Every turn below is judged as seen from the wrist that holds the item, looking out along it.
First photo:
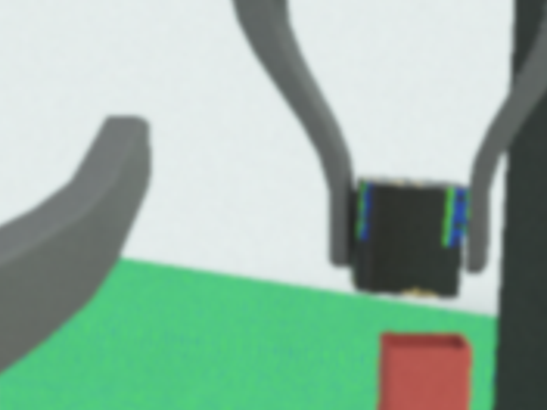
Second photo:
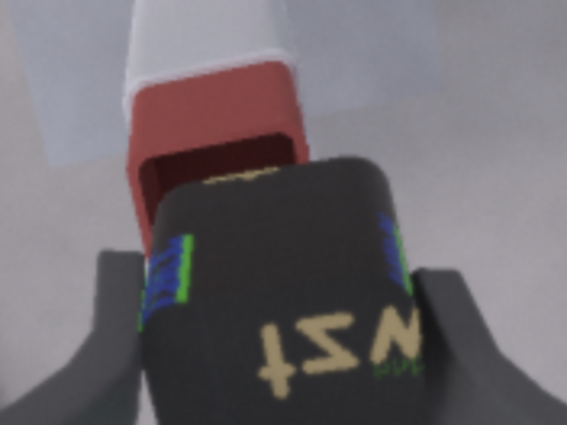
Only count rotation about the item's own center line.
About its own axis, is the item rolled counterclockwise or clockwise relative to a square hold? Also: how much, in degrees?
16° counterclockwise

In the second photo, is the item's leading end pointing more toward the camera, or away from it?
away

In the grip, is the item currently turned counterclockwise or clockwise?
counterclockwise
